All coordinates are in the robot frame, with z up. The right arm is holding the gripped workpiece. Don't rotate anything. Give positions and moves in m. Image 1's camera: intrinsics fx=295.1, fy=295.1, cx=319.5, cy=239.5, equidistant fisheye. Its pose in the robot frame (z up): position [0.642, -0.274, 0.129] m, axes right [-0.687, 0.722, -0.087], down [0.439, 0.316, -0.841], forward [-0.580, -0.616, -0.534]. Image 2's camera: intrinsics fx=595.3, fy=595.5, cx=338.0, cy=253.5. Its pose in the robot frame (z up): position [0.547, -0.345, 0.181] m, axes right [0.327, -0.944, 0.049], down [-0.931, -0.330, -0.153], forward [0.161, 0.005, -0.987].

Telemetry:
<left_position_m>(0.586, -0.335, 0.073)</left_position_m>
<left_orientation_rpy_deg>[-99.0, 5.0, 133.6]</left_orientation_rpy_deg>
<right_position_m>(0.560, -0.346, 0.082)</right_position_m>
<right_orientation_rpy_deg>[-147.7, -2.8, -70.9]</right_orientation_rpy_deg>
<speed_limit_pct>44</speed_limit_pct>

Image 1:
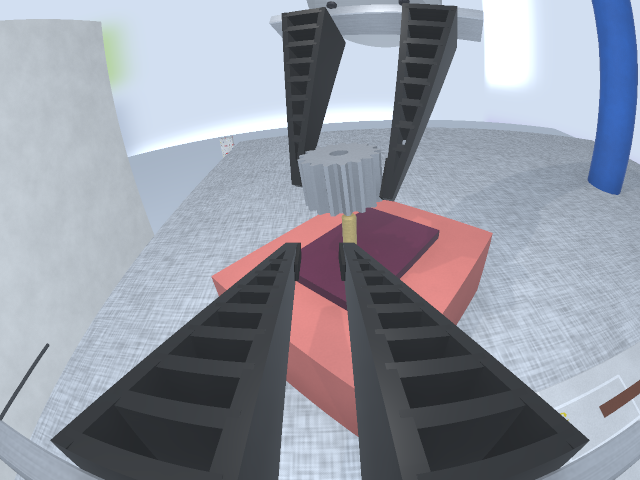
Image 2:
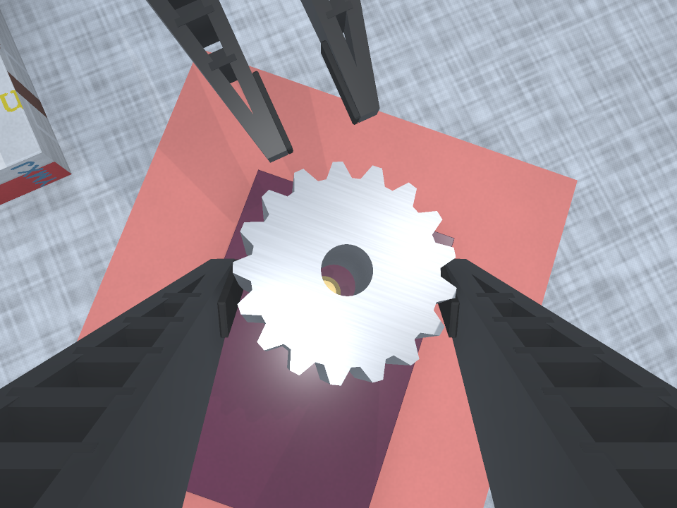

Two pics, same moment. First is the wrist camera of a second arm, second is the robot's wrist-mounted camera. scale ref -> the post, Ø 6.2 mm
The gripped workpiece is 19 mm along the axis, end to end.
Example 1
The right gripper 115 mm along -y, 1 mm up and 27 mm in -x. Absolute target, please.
(0.533, -0.461, 0.083)
